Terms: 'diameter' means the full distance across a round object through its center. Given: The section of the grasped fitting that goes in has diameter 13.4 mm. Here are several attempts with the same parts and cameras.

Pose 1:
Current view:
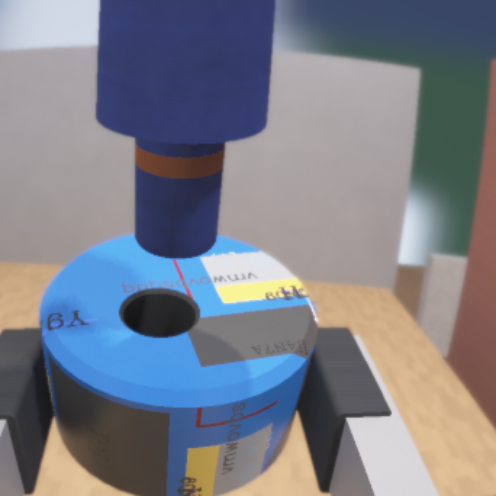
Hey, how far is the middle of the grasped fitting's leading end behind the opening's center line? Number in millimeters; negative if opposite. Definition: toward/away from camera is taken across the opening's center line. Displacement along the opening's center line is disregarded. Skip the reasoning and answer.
-3.9
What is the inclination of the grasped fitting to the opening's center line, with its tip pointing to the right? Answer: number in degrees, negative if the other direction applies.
0

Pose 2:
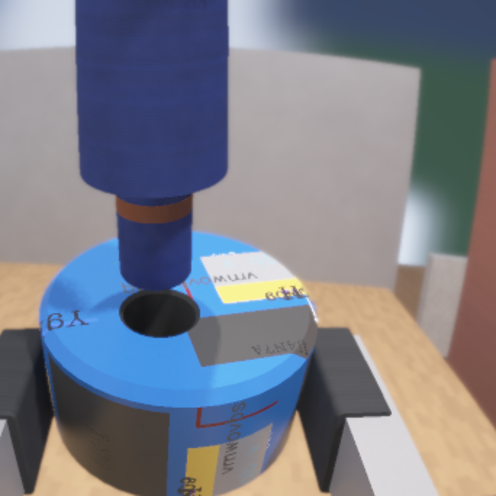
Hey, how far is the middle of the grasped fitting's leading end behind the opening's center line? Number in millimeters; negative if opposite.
4.0
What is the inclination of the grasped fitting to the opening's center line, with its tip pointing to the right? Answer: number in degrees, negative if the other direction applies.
2

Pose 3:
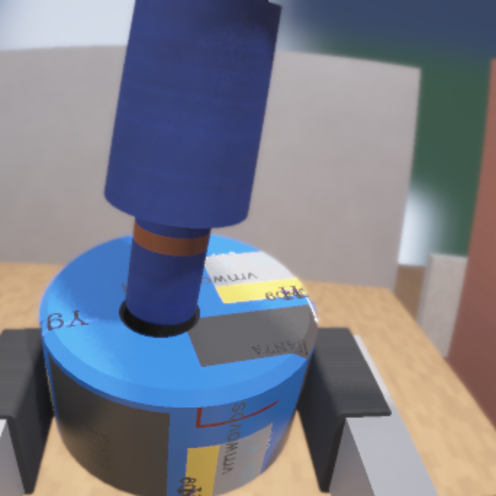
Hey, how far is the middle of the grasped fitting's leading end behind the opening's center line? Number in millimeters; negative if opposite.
-0.1
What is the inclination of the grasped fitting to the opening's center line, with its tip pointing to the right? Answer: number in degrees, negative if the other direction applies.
-6

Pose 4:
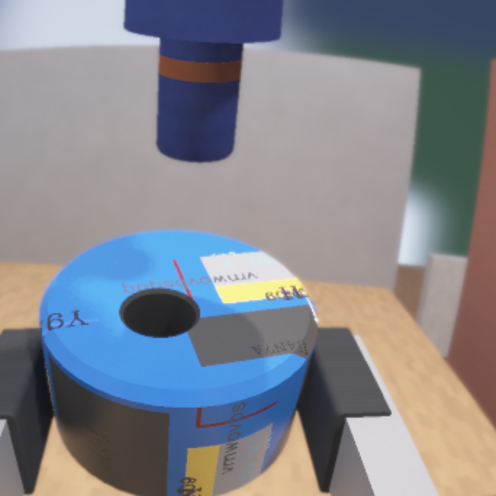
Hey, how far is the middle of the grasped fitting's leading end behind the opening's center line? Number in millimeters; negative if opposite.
8.3
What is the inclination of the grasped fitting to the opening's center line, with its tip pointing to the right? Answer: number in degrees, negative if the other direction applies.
0

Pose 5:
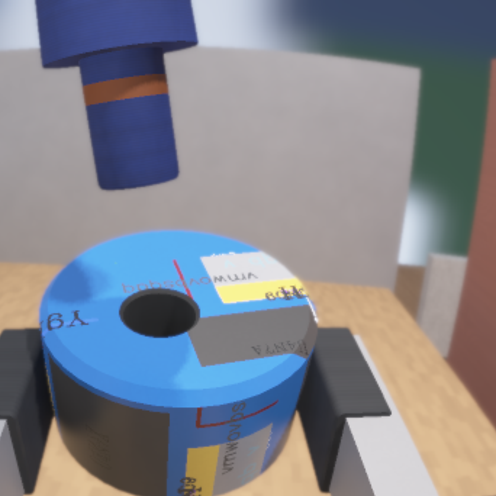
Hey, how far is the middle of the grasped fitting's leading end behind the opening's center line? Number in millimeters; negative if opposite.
0.5
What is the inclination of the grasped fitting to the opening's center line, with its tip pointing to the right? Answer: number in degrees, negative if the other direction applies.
9

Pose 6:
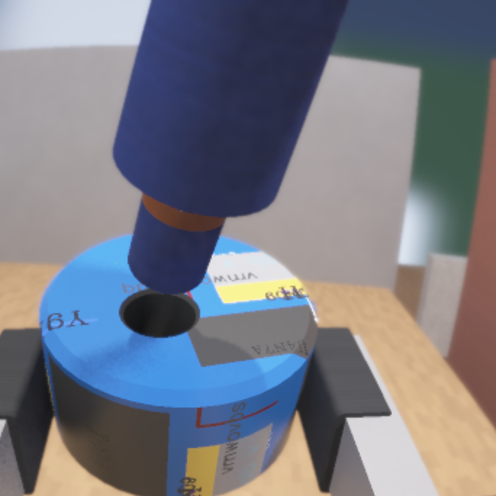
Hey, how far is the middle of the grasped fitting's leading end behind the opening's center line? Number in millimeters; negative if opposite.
-4.0
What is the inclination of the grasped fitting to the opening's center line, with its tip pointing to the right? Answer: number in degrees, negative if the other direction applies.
-11

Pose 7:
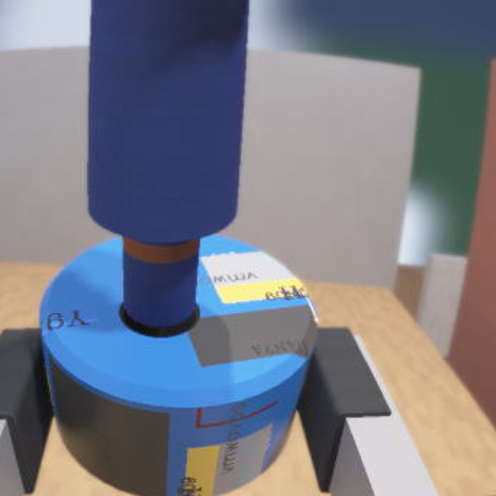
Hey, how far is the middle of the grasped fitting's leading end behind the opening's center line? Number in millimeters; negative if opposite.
0.1
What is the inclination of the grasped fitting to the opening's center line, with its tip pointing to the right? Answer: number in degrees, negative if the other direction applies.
0

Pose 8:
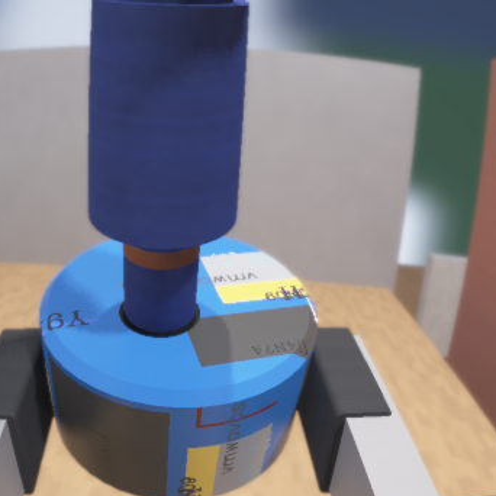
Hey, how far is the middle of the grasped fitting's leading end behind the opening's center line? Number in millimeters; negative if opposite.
0.0
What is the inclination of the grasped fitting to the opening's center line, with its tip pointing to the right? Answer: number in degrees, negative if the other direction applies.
0
